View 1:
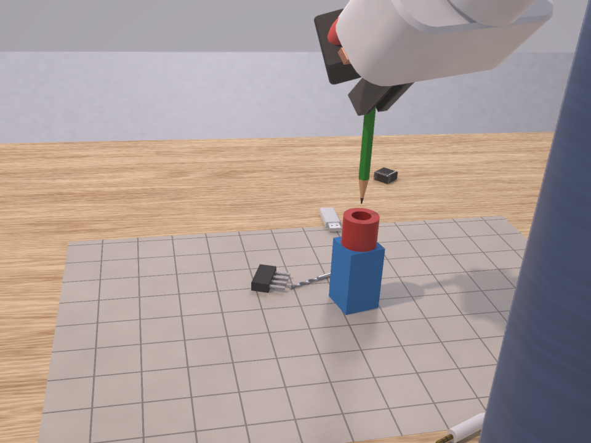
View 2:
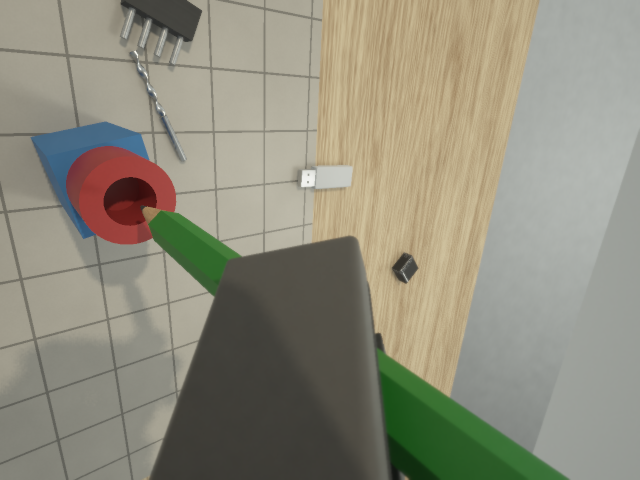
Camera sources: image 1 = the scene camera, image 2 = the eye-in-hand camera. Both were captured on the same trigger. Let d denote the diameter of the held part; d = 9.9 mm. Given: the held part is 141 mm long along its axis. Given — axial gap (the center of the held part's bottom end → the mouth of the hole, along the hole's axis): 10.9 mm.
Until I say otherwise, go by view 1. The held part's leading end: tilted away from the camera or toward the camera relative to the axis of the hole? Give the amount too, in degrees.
away, 0.2°
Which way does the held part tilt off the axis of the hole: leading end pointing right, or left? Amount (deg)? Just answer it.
right, 0.2°
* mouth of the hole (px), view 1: (361, 215)
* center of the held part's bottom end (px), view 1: (361, 203)
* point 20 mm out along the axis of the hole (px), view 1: (363, 193)
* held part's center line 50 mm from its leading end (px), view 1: (366, 147)
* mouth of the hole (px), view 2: (131, 201)
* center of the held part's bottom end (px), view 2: (141, 207)
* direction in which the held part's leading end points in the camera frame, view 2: [-0.62, -0.30, 0.72]
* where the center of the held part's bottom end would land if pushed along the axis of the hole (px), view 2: (132, 199)
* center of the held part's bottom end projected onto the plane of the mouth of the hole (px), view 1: (360, 215)
